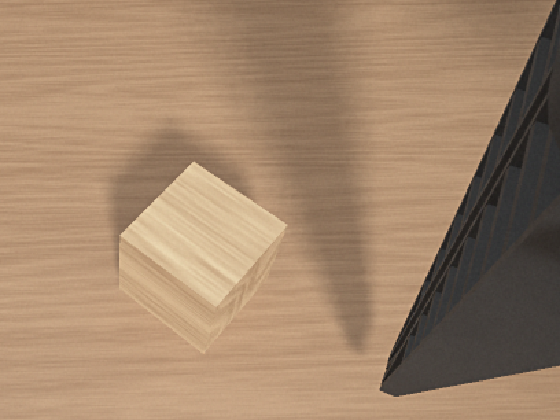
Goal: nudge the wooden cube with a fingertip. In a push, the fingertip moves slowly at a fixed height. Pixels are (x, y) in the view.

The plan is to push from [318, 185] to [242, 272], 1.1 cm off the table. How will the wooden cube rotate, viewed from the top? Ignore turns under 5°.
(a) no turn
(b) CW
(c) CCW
b
